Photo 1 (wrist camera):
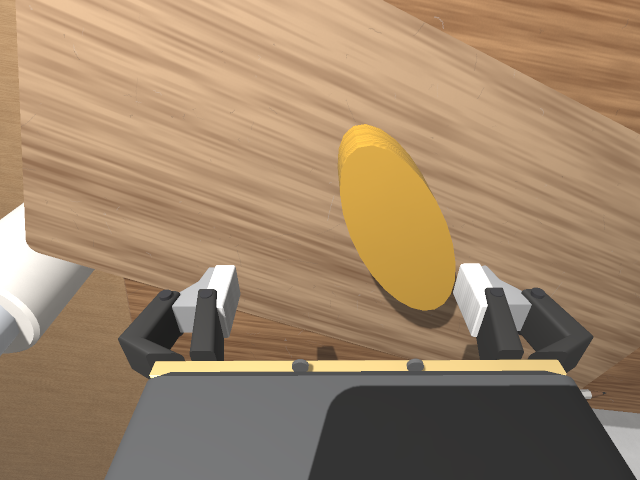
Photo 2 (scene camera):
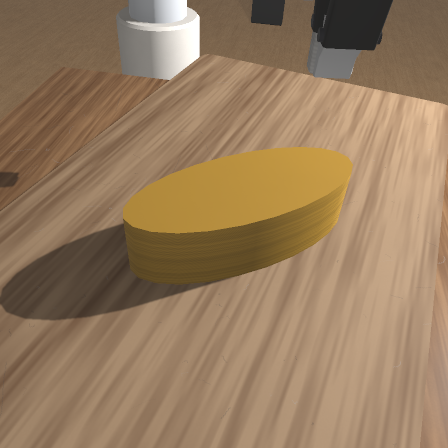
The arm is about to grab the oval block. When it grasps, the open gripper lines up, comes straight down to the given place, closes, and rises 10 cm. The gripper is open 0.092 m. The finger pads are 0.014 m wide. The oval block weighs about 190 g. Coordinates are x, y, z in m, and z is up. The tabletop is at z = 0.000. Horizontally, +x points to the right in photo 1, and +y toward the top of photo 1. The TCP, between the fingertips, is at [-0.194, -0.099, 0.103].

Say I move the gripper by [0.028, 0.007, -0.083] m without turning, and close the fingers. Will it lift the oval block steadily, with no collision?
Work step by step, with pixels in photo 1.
Open fingertips: [309, 179] and [463, 178]
Their height above the table: 0.020 m
Way in: clear.
The fingers overlap it by 0.016 m from their tips.
Width at the pads: 0.055 m
Once gripped, the pads press on it about 15° from head-on.
Weight: about 190 g
Center of mass: [397, 224], 0.036 m horizontally from the middle of where it's gripped
The pads can hold that.
Answer: Yes.

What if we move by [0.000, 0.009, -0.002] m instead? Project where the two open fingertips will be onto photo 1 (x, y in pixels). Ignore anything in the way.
[236, 261] and [459, 259]

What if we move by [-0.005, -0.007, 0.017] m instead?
[219, 322] and [451, 321]
